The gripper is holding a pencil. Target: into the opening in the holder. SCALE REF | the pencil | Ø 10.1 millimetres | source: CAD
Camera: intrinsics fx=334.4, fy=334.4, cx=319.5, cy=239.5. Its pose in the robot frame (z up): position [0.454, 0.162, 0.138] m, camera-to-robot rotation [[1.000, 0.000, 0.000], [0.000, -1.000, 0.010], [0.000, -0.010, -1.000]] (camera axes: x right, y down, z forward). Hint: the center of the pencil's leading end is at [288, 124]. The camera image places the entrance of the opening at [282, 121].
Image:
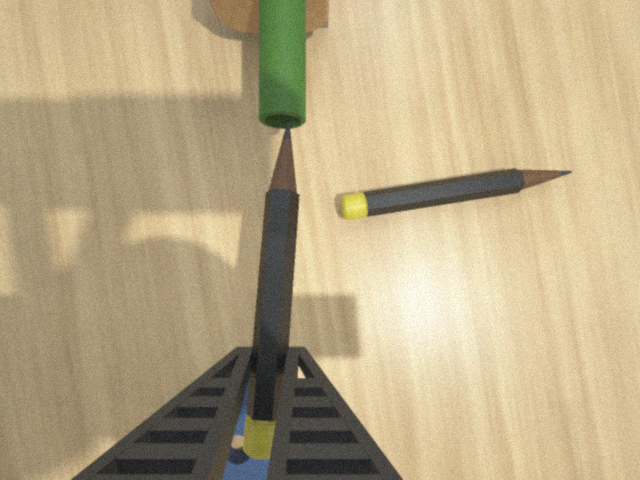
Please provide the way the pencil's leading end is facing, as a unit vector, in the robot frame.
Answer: [0.06, 0.99, -0.14]
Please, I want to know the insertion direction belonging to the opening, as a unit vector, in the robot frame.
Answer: [0.00, 1.00, 0.00]
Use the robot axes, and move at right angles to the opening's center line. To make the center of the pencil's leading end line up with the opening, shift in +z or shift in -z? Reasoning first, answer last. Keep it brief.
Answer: Move right ≈ -1.7 mm, along [0.99, 0.00, -0.10]
Move away from the camera ≈ 1.6 mm, along [-0.10, 0.00, -0.99]
z: -1.7 × -0.1 + 1.6 × -0.99 = -1.4 mm
So: -z
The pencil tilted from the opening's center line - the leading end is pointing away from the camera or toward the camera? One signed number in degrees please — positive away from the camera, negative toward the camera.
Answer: 8
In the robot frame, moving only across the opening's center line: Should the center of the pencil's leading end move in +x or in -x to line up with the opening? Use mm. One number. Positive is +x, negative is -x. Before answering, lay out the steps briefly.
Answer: Move right ≈ -1.7 mm, along [0.99, 0.00, -0.10]
Move away from the camera ≈ 1.6 mm, along [-0.10, 0.00, -0.99]
x: -1.7 × 0.99 + 1.6 × -0.1 = -1.8 mm
So: -1.8
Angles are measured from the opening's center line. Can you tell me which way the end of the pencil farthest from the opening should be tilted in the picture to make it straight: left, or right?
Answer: Right
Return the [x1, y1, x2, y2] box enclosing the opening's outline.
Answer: [263, 114, 301, 128]
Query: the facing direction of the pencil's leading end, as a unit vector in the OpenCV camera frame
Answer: [0.06, -0.99, 0.15]
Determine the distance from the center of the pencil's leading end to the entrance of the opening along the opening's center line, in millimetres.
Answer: 1.4 mm
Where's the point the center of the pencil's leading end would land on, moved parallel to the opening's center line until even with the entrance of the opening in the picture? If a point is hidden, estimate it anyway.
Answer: [288, 119]
